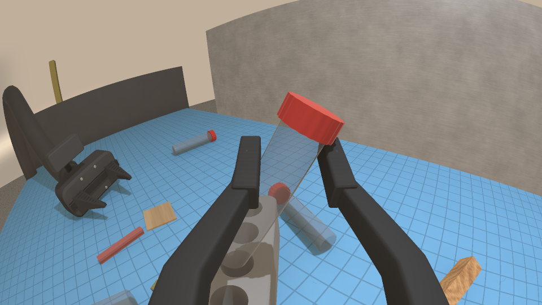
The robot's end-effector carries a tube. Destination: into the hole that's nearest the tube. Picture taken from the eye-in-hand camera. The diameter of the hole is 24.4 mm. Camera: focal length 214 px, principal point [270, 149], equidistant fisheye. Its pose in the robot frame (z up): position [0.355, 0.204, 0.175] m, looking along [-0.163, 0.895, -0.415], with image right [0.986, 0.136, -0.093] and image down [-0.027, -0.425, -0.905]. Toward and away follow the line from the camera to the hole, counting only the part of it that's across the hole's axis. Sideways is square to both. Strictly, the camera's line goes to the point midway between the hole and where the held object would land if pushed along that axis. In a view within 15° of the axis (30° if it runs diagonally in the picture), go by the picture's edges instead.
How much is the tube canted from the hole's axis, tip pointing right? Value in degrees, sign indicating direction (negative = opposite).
-29

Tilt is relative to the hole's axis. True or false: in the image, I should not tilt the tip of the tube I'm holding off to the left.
True

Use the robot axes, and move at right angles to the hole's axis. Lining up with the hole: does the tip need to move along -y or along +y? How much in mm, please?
+y, 4.7 mm

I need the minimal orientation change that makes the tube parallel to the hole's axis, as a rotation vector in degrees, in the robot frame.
[5, -31, 0]

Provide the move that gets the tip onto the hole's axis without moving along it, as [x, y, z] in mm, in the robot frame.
[-0.3, 4.7, 0.0]

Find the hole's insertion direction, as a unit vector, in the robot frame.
[0.00, 0.00, -1.00]

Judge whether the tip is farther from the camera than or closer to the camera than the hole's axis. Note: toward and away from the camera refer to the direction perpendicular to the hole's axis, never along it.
Closer

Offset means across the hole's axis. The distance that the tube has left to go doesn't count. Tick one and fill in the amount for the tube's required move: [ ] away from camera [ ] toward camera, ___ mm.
Away from camera, 4.2 mm

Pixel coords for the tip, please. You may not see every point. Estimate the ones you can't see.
[230, 255]

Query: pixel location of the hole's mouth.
[236, 263]

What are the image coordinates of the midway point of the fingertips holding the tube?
[289, 146]

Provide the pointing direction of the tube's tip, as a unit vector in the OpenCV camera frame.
[-0.43, 0.83, 0.36]

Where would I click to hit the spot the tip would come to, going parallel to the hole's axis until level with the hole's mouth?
[235, 268]
